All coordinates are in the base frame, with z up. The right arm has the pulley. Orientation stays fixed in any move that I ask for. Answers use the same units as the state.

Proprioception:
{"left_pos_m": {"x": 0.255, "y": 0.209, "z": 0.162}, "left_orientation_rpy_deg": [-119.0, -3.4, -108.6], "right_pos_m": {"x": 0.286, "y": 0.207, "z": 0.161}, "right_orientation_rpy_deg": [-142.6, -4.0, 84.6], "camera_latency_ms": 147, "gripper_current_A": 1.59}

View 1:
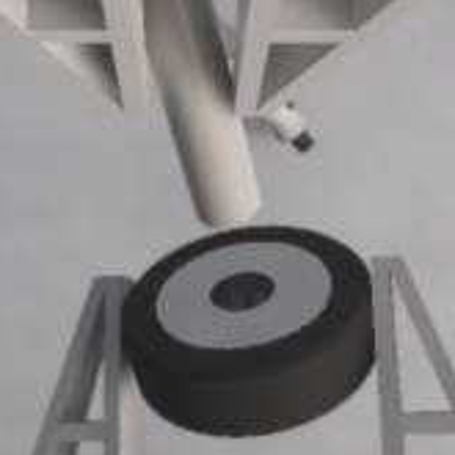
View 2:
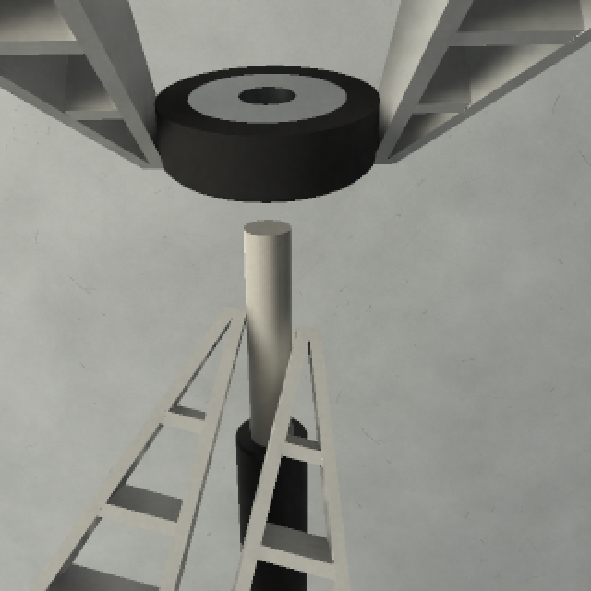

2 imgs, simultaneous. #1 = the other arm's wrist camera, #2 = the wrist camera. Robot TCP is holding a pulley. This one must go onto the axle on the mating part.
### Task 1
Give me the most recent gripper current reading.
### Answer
1.59 A

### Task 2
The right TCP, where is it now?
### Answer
{"x": 0.286, "y": 0.207, "z": 0.161}
